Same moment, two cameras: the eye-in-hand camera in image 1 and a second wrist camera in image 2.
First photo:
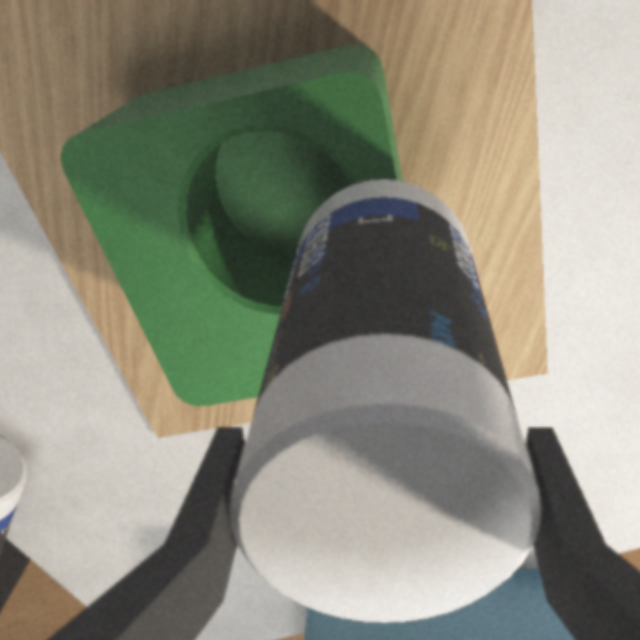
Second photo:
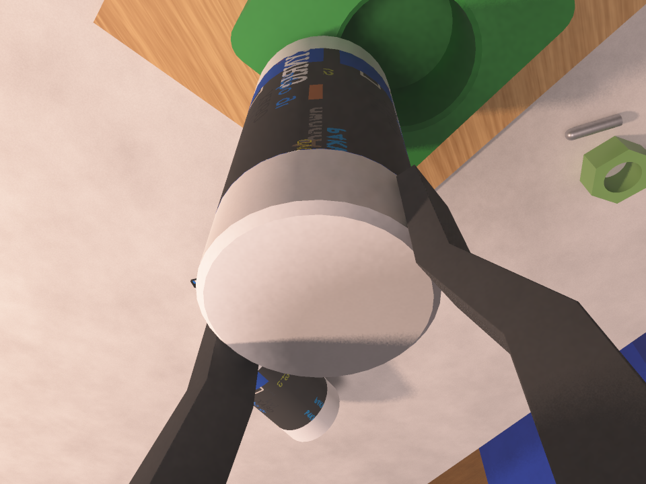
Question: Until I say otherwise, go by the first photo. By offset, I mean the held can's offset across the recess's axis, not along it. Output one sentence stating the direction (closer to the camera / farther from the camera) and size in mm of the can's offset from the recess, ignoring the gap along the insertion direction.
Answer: The can is 2 mm farther from the camera.
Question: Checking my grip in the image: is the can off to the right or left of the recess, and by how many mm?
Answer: Right, 36 mm
